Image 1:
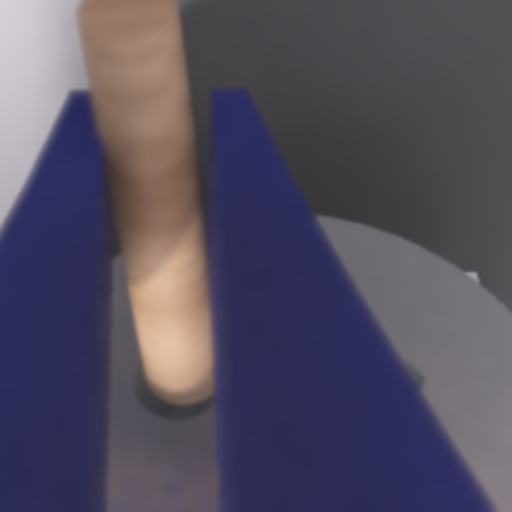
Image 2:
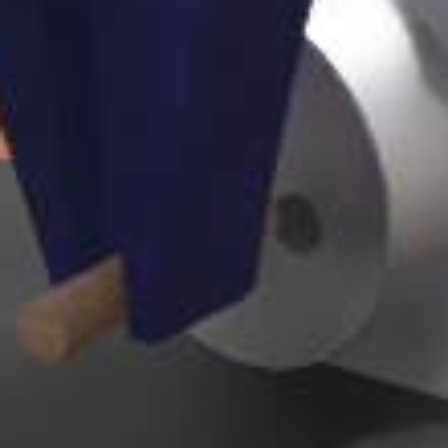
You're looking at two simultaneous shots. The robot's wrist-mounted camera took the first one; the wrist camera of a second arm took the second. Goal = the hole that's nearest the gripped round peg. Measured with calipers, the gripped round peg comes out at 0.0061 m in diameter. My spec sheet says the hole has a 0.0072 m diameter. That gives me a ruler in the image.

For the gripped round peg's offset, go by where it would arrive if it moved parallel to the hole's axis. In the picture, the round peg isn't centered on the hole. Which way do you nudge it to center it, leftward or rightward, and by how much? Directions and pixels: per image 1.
Leftward, 0.7 mm

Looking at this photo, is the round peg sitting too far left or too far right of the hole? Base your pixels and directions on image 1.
It's sitting too far right.

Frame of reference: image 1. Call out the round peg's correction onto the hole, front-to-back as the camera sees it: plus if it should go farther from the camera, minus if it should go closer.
+3.2 mm

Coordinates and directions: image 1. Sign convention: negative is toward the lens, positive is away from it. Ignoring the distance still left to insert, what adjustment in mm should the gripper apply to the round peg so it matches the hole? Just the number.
3.2

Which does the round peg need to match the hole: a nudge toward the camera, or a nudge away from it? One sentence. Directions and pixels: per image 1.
It needs a nudge away from the camera.

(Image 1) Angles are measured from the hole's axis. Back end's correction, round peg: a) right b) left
a
